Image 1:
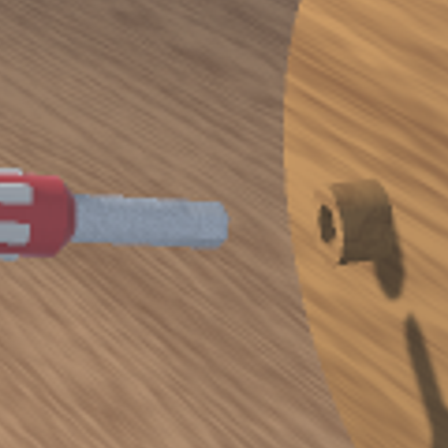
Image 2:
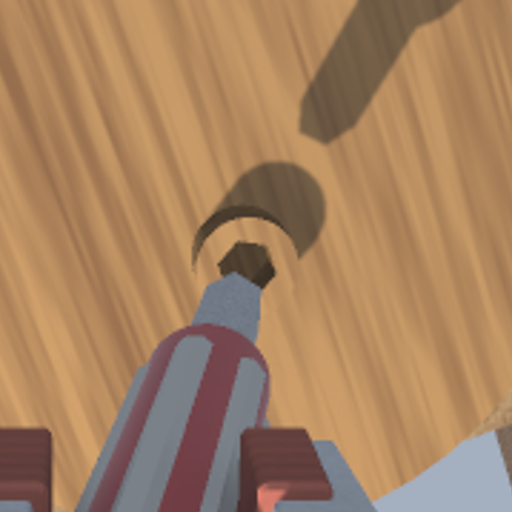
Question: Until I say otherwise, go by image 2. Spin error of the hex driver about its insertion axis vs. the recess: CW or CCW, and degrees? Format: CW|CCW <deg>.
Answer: CW 21

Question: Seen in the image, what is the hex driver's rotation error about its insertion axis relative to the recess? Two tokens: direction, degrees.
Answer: clockwise 21

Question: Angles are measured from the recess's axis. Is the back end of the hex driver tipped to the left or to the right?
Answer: left

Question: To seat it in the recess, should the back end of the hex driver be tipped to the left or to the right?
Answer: right

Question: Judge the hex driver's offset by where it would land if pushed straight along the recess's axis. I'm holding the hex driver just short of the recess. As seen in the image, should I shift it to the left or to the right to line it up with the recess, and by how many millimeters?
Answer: To the right, 4.2 mm

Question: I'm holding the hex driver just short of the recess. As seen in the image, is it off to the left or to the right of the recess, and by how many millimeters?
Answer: To the left, 4.2 mm

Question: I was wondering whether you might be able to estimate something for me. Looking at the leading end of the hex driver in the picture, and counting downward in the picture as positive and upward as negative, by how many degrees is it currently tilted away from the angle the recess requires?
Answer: -4°

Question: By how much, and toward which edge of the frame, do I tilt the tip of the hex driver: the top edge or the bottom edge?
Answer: 4° toward the bottom edge

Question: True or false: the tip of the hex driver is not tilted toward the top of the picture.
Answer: False
